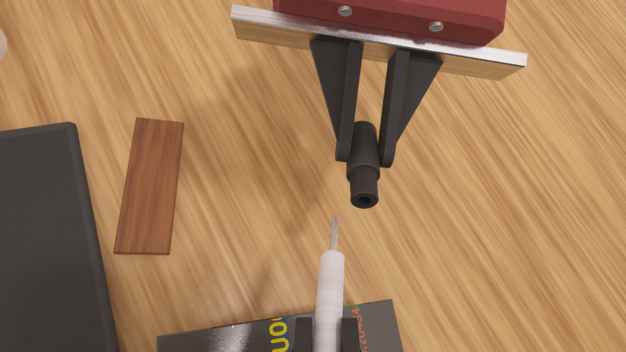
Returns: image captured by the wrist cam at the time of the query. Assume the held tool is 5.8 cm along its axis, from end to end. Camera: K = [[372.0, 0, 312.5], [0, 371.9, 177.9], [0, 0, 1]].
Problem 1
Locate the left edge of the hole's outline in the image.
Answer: (357, 201)
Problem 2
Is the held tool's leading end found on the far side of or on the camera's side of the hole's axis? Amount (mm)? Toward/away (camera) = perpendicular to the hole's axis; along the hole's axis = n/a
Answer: far side, 0.7 mm
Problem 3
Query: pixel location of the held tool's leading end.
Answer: (335, 215)
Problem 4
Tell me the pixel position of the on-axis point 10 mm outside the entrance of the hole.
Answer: (365, 223)
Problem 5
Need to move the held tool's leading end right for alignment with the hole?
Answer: yes
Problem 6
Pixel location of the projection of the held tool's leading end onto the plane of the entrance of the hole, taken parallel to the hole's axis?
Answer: (335, 202)
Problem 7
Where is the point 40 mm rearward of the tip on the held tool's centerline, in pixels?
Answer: (328, 320)
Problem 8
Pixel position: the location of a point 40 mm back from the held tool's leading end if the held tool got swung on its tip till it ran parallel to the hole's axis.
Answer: (333, 325)
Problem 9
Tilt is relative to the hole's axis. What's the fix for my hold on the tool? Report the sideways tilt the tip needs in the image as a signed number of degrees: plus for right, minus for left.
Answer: -2°
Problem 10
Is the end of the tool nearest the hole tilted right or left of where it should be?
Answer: right
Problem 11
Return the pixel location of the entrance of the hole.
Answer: (364, 201)
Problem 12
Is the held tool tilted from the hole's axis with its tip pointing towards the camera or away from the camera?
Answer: away
